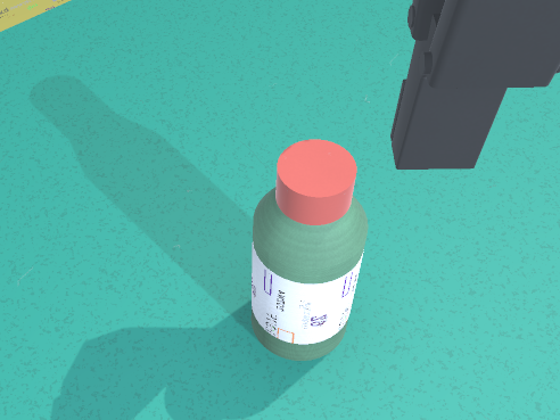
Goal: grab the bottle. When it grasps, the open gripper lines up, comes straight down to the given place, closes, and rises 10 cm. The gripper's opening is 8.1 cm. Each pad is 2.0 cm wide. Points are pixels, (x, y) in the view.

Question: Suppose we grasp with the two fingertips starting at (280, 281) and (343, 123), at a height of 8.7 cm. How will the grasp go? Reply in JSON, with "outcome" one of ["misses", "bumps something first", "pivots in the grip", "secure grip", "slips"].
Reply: {"outcome": "secure grip"}
